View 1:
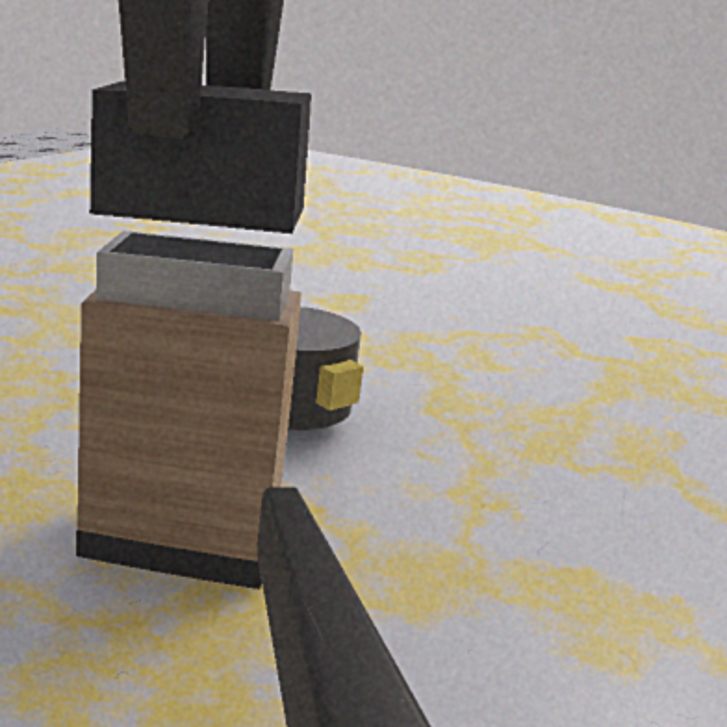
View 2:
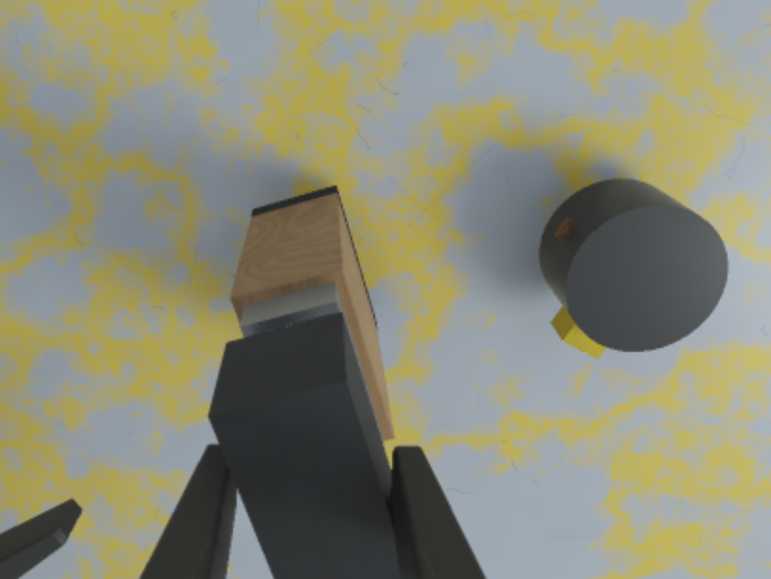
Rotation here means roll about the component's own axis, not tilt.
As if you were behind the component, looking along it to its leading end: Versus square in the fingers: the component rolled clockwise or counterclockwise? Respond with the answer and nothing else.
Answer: Counterclockwise
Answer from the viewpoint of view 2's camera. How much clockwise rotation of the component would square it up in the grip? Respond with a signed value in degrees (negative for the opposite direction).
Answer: +17
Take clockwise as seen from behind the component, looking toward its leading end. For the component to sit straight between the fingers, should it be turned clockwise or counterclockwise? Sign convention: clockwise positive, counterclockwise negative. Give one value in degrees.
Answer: +17
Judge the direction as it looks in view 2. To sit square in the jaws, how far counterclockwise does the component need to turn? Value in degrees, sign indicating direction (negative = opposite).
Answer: -17
